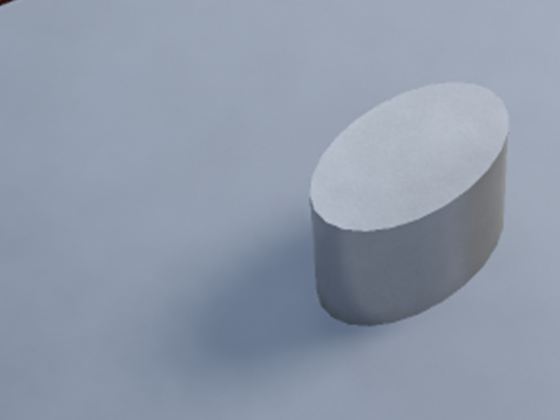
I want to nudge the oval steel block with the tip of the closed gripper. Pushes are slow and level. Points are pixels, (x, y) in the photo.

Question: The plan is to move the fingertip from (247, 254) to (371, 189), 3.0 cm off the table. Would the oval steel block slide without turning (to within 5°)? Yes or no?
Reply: Yes
